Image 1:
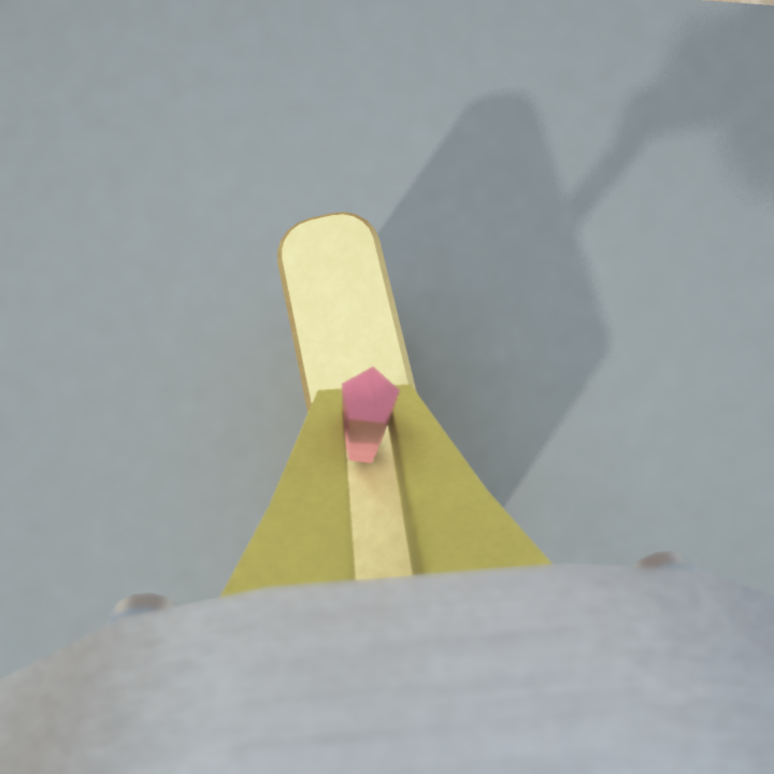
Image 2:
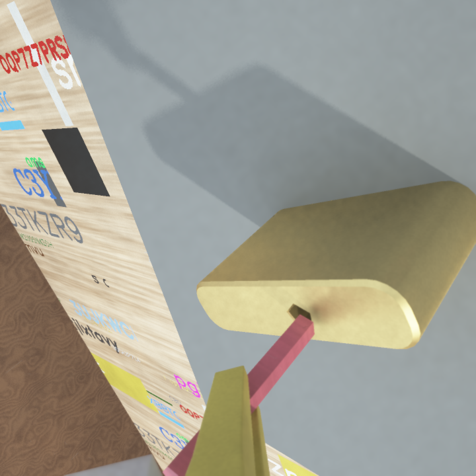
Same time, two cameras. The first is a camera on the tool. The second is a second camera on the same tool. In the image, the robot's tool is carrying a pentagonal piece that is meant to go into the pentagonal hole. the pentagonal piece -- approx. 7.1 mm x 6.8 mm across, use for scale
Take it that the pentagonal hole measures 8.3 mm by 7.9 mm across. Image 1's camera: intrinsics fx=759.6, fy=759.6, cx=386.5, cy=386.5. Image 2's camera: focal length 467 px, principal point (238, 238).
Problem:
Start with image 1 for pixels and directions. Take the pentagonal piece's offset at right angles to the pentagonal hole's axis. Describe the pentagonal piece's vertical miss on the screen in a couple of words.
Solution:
Too far down
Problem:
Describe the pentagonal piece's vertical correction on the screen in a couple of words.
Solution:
Move it up
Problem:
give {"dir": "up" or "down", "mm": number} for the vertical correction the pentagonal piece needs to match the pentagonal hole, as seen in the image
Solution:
{"dir": "up", "mm": 4}
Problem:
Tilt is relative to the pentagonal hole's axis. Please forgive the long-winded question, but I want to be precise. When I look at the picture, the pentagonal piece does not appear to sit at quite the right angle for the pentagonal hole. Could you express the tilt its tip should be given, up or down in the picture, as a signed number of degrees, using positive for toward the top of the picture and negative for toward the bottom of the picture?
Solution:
-5°
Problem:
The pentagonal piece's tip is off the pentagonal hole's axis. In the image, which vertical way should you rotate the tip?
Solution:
Down
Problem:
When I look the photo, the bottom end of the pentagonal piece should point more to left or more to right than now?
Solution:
right
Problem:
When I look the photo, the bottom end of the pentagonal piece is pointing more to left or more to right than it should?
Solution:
left
